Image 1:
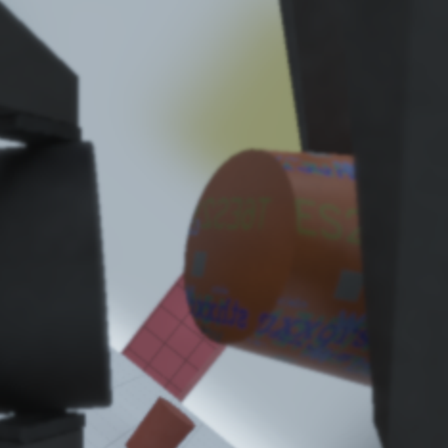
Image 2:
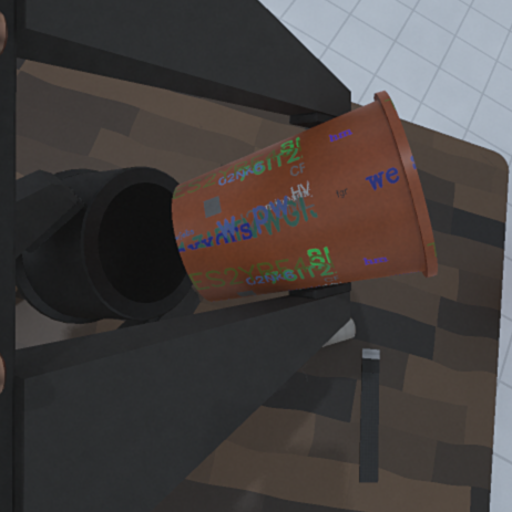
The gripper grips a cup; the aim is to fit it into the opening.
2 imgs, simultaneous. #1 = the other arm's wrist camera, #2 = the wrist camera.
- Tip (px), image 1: (234, 246)
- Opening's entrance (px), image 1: (102, 274)
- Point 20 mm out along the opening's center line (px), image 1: (249, 263)
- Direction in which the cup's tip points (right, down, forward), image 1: [-0.91, -0.14, -0.38]
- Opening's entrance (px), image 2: (150, 242)
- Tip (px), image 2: (199, 242)
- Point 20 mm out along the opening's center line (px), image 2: (217, 238)
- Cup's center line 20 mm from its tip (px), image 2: (288, 217)
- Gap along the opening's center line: 17.8 mm
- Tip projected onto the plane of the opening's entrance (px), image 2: (139, 245)
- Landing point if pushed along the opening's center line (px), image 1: (101, 256)

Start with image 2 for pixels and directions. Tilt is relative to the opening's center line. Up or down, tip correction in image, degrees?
Up 13°

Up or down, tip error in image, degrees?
Down 13°

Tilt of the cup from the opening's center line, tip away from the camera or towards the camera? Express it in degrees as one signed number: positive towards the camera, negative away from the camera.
24

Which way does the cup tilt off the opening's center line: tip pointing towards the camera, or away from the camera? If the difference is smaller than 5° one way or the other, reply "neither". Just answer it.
Towards

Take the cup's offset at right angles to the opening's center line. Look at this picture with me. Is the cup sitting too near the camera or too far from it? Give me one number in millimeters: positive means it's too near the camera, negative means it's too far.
+3.2 mm

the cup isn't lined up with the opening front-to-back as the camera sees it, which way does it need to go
back, away from the camera

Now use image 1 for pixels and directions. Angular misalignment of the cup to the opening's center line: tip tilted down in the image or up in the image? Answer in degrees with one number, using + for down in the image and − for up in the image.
-12

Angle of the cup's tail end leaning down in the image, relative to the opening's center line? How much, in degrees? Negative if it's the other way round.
12
